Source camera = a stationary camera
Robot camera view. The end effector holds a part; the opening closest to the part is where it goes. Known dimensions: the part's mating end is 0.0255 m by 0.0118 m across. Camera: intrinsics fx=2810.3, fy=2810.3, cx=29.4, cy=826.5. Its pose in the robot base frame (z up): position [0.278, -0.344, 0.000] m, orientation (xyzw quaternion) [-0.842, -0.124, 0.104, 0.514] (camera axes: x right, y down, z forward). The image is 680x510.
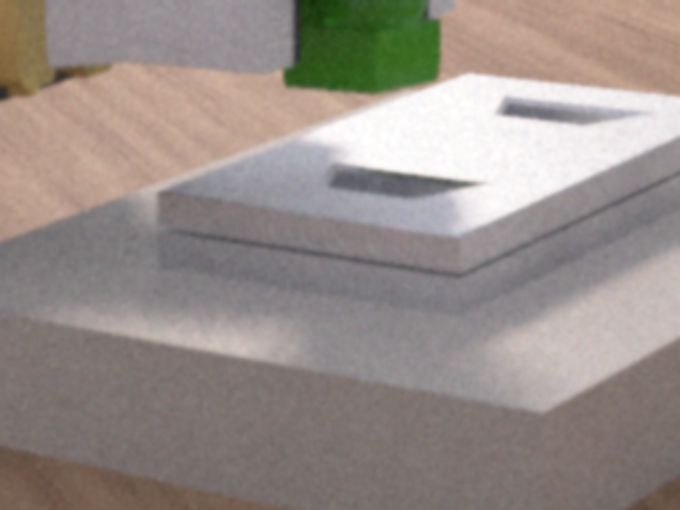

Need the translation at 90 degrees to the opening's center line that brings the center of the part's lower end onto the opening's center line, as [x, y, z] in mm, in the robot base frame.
[7.2, -2.8, 0.0]
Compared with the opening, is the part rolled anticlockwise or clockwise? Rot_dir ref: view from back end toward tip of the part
Anticlockwise
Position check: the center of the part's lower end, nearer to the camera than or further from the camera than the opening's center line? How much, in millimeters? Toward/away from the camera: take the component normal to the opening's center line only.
Further, 4.3 mm
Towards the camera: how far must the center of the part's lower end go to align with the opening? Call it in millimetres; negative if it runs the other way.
4.3
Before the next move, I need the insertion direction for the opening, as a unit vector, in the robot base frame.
[0.00, 0.00, -1.00]
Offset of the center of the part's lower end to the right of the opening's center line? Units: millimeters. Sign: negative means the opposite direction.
-6.4
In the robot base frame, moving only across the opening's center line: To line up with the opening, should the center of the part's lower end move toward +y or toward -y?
-y
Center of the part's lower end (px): (346, 83)
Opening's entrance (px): (388, 182)
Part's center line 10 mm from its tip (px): (346, 16)
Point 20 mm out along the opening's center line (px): (389, 48)
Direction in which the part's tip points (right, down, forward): [0.05, 0.89, 0.45]
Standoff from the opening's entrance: 14.1 mm
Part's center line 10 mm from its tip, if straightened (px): (346, 16)
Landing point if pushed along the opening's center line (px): (346, 176)
